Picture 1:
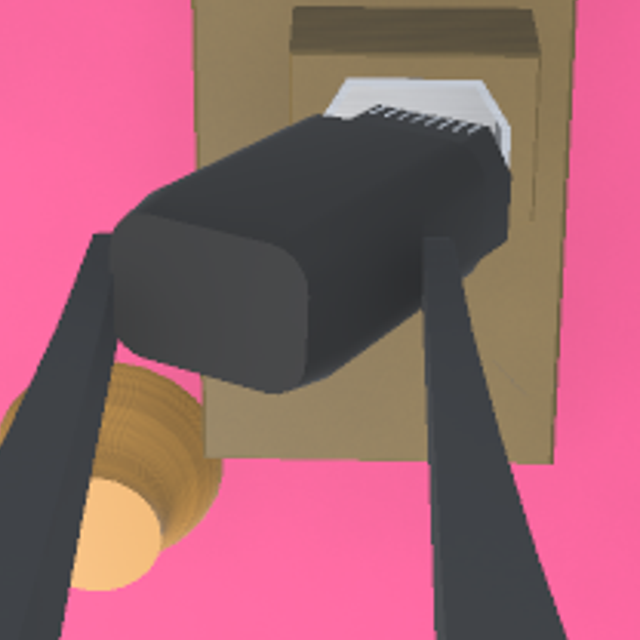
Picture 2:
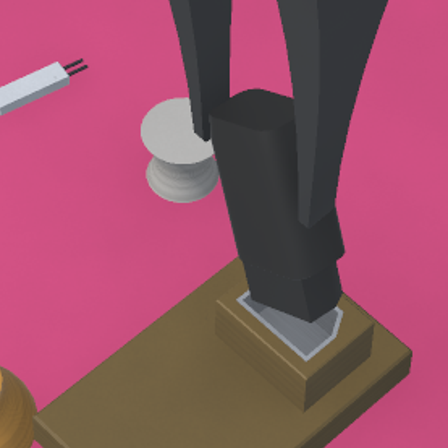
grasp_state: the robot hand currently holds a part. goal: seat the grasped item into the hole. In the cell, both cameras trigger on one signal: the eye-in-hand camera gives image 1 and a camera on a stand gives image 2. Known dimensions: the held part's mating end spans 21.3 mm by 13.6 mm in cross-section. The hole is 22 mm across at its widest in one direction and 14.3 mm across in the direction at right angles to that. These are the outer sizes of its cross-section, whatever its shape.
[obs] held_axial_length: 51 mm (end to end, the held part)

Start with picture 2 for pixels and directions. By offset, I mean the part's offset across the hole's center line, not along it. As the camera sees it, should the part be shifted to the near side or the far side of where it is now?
the far side
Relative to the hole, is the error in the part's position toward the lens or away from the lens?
Toward the lens
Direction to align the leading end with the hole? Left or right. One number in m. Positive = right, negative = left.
-0.001
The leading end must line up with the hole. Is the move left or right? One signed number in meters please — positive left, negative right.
0.001
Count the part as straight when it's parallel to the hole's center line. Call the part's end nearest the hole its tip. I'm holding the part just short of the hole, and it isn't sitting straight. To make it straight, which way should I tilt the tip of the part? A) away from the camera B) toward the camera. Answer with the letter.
A
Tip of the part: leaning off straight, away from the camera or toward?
Toward
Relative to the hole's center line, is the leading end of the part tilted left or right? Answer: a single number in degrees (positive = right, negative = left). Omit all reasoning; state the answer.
15
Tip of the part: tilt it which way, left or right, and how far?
15° to the left
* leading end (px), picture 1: [431, 168]
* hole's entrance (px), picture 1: [413, 139]
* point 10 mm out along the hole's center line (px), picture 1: [414, 175]
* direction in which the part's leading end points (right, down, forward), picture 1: [0.50, -0.17, 0.85]
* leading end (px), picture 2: [301, 298]
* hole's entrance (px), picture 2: [295, 310]
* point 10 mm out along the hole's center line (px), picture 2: [296, 287]
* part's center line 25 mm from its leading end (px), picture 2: [281, 207]
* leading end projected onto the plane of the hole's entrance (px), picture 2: [300, 316]
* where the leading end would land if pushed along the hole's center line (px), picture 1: [429, 141]
